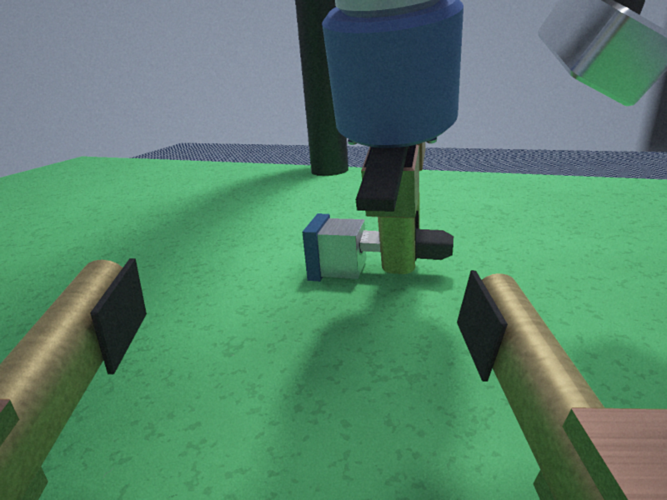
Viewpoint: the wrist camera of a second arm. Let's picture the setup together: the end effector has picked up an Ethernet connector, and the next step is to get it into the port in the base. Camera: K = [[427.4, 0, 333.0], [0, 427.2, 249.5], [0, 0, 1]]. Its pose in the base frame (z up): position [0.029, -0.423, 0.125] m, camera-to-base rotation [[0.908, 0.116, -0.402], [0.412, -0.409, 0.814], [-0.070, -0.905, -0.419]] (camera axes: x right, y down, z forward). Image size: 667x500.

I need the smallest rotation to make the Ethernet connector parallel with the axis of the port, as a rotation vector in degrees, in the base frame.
[0, -1, 0]
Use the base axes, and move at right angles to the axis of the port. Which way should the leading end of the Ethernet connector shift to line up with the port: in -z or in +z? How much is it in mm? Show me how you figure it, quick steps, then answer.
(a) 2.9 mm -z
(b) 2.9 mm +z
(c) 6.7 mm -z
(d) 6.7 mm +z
Move down in the image ≈ 2.6 mm, along [0.07, -0.41, -0.91]
Move away from the camera ≈ 1.3 mm, along [-0.15, 0.90, -0.42]
z: 2.6 × -0.91 + 1.3 × -0.42 = -2.9 mm
Answer: a
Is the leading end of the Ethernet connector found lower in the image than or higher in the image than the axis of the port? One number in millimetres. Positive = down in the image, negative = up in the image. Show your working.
Tip at (361, 240), port at (361, 244)
Gap along the axis ≈ 0.3 mm
Pushed straight in, it lands at (361, 240)
Its miss has a component of 4.3 px up in the image
Scale that way ≈ 1.66 px/mm
Offset = 4.3 / 1.66 = 2.6 mm
Answer: -2.6
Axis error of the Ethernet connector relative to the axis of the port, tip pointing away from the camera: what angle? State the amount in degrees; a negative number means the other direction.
-1
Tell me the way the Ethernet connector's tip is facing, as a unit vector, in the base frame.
[-0.98, -0.17, 0.02]
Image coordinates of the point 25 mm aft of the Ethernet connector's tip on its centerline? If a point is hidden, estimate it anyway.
(403, 243)
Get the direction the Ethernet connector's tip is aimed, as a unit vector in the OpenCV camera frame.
[-0.97, -0.06, 0.25]
